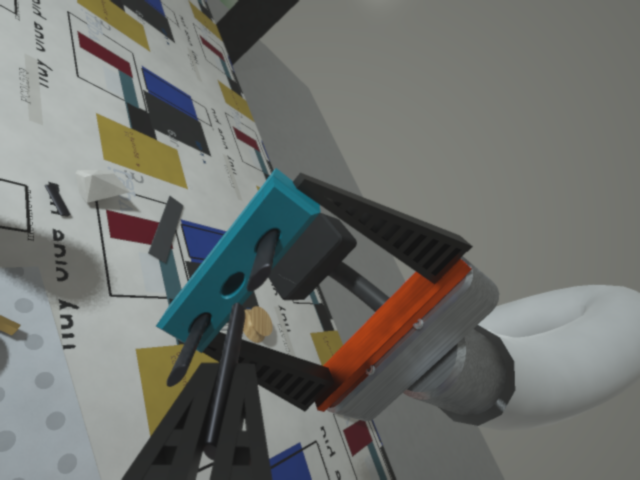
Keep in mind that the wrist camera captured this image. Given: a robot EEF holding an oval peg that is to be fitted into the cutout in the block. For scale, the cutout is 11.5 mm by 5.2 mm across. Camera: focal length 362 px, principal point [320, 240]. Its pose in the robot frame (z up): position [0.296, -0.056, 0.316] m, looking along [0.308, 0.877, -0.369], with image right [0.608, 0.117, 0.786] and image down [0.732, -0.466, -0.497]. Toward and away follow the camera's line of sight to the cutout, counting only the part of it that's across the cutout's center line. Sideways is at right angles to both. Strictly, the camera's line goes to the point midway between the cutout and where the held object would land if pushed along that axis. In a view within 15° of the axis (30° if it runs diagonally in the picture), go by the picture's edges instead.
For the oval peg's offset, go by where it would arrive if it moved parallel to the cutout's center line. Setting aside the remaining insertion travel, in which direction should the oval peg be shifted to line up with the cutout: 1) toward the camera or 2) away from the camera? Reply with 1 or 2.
2

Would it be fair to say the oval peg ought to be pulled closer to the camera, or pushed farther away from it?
pushed

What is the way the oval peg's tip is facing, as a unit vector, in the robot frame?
[-0.27, 0.96, 0.05]

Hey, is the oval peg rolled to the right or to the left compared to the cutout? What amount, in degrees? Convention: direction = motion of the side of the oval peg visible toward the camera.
left, 35°

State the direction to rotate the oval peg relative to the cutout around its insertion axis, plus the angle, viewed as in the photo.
clockwise, 35°

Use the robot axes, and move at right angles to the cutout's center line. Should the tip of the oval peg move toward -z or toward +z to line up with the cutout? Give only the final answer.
-z

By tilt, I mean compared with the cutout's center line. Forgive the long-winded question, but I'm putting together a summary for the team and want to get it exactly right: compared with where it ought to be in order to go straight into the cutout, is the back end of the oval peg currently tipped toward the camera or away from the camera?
Away

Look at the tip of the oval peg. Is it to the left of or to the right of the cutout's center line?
right

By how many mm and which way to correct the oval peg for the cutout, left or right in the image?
4 mm left

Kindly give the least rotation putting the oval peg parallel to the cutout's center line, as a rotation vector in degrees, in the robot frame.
[-15, -3, -15]

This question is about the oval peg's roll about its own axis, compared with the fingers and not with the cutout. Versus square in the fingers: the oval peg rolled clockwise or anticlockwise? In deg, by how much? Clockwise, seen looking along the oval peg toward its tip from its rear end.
0°
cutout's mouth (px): [232, 285]
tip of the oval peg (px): [238, 313]
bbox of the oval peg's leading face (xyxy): [231, 301, 245, 323]
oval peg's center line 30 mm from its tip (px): [216, 428]
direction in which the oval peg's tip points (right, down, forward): [-0.01, -0.67, 0.74]
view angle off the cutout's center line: 30°

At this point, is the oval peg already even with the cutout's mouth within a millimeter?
no
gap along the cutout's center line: 27 mm
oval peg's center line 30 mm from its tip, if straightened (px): [214, 395]
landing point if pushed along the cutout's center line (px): [251, 270]
